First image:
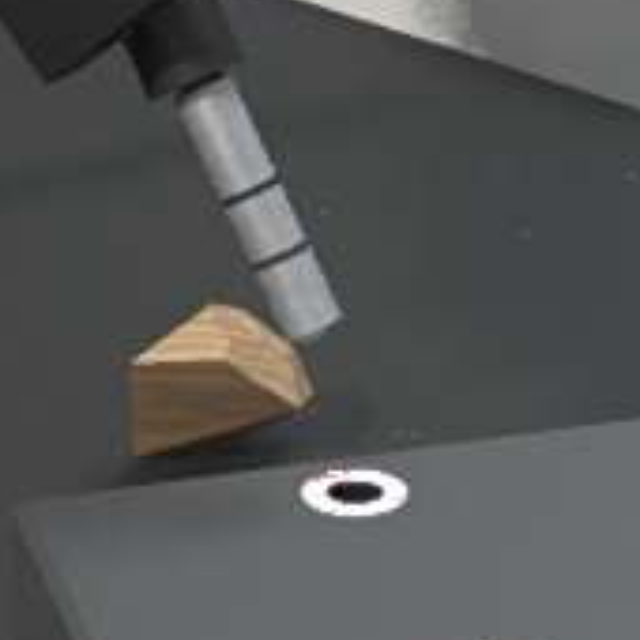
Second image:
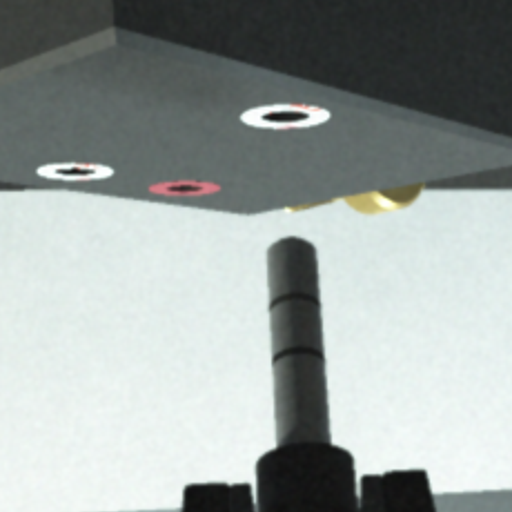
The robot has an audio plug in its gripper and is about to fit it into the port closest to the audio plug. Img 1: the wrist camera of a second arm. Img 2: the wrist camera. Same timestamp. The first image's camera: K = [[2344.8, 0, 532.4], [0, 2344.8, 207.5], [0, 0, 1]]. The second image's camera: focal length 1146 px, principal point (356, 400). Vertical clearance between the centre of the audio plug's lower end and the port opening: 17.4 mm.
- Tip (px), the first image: (318, 335)
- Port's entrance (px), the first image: (354, 492)
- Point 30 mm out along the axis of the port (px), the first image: (359, 230)
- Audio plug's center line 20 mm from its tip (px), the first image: (238, 165)
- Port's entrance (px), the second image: (285, 116)
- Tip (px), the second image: (291, 247)
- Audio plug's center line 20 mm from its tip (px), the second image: (300, 386)
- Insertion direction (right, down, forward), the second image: [-0.04, -1.00, 0.00]
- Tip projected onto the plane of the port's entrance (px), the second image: (285, 107)
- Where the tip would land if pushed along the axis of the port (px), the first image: (316, 484)
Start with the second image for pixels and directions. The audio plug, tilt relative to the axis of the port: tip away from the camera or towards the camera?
Away
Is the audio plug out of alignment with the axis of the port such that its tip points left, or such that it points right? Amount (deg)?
1° left
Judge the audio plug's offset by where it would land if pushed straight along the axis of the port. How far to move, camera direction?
4.6 mm away from the camera.
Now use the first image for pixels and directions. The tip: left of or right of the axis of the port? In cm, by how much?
0.42 cm left
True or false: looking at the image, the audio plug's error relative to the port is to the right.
False
